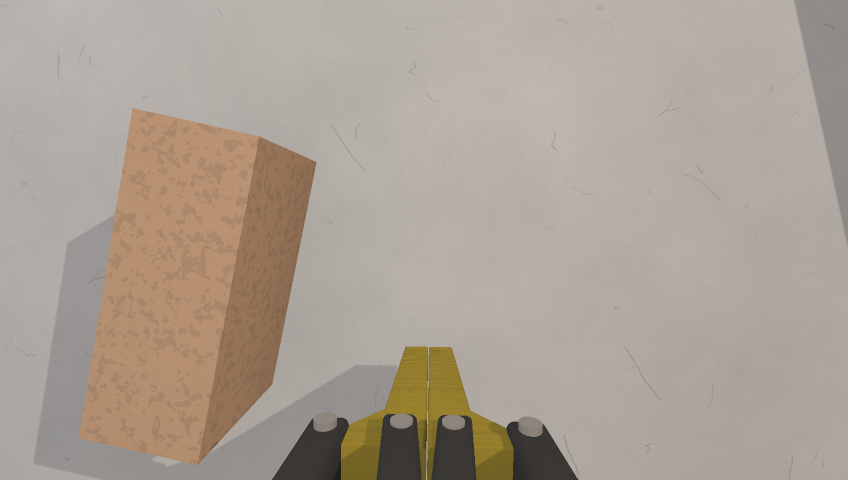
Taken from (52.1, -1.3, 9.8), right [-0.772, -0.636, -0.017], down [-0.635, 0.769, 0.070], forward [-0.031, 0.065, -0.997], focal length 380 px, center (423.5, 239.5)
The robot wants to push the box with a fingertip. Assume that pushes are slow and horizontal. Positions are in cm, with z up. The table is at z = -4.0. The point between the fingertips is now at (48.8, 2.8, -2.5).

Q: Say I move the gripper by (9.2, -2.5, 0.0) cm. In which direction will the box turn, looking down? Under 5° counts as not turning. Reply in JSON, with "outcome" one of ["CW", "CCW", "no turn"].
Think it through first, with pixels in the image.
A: The push goes from (428, 369) to (256, 133).
In the image, it goes mostly up.
The center of mass is at (217, 276). Projected to the push's height, it's at (230, 272).
The push's line passes right of the center of mass.
Pushing up, right of the center of mass, turns it counterclockwise.
Answer: {"outcome": "CCW"}
